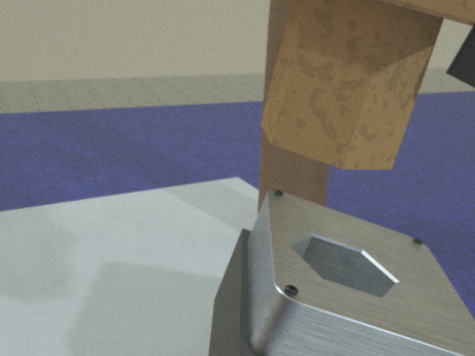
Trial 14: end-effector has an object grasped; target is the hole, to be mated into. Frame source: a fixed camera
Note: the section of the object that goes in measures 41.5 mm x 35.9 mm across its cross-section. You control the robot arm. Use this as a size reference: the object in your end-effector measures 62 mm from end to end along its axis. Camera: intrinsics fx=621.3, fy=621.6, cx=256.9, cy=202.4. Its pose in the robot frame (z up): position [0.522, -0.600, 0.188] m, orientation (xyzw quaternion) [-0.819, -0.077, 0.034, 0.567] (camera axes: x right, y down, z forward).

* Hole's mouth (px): (344, 263)
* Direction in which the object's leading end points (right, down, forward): [-0.25, 0.91, 0.34]
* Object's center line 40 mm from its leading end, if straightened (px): (380, 12)
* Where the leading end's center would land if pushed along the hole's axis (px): (269, 273)

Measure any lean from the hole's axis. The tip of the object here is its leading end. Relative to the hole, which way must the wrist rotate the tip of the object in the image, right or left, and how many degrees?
Left, 6 degrees

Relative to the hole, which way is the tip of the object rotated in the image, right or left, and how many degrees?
Right, 6 degrees

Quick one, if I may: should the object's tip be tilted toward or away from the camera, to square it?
Toward

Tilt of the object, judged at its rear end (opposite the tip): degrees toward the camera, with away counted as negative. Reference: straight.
2°

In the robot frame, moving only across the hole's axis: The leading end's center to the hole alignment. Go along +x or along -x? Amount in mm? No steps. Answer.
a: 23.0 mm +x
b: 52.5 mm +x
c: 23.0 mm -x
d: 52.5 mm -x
a

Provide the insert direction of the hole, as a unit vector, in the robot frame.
[-0.31, -0.06, -0.95]

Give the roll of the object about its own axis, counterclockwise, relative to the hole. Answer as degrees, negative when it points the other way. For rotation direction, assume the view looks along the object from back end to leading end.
-23

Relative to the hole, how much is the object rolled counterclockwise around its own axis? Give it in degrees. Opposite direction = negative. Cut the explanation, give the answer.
-23

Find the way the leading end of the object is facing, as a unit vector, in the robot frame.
[-0.21, -0.04, -0.98]

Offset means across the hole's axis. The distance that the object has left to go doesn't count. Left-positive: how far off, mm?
21.4 mm

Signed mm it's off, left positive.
21.4 mm

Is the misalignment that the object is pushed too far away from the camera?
No

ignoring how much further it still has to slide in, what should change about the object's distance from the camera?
make it farther
